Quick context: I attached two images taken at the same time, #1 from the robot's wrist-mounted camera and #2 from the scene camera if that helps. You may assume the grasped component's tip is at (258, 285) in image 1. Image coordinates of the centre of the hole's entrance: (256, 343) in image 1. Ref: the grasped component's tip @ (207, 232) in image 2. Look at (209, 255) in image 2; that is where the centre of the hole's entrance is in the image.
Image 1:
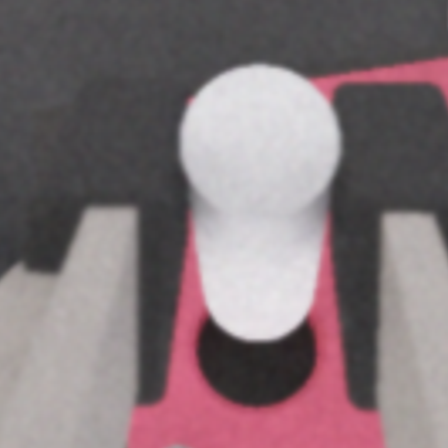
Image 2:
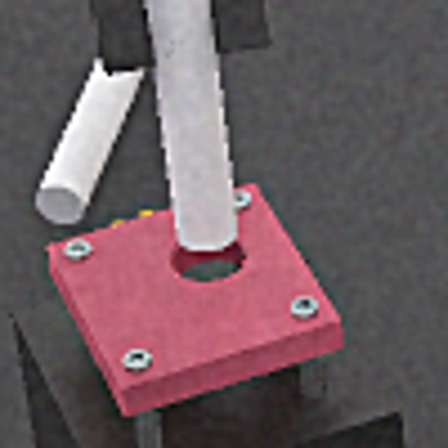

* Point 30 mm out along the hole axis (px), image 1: (257, 301)
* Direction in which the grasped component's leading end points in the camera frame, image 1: [0.04, 0.28, 0.96]
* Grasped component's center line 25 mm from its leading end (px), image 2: (194, 134)
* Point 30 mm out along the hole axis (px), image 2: (193, 140)
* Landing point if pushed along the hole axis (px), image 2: (212, 271)
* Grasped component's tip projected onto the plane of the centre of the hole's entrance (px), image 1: (258, 300)

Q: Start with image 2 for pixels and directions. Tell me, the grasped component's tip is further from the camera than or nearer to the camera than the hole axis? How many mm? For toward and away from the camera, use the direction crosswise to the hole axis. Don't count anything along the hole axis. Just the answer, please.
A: 5.2 mm nearer

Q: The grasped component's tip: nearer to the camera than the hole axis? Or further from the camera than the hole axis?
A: Nearer

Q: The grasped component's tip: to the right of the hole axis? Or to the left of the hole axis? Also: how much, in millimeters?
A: 0.3 mm right

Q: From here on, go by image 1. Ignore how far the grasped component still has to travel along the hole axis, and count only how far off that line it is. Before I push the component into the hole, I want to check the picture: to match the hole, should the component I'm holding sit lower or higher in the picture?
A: lower

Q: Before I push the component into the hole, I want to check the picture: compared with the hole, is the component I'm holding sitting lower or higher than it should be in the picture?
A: higher
